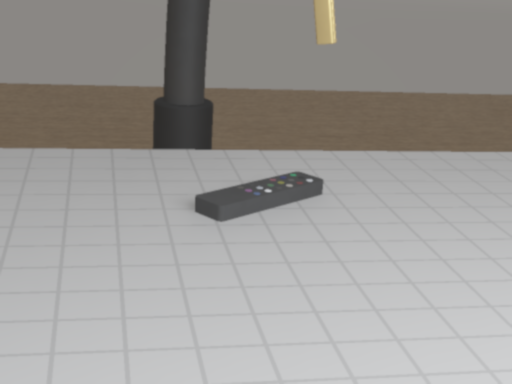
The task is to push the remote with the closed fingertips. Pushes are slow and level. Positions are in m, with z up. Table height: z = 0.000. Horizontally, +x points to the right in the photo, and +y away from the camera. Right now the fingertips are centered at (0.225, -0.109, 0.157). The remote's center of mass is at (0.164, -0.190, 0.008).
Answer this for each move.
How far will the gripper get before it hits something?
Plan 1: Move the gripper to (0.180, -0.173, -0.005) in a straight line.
About 0.155 m
